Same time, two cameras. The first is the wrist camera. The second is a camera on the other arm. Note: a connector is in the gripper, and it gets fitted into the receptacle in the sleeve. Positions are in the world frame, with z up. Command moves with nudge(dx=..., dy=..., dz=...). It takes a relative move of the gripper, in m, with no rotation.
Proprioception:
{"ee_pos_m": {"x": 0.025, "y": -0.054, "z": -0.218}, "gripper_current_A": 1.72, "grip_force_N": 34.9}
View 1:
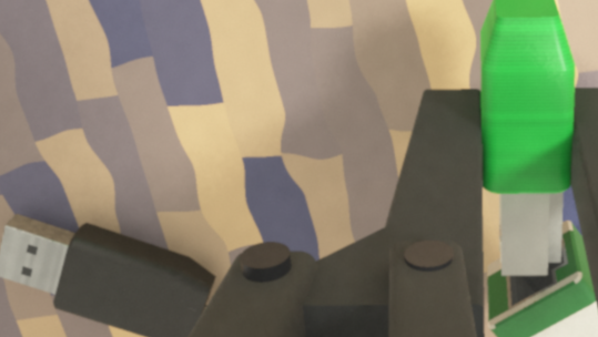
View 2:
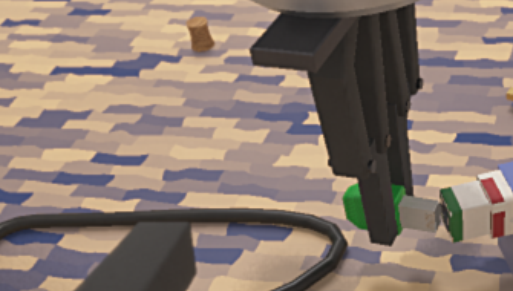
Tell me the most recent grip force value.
34.9 N
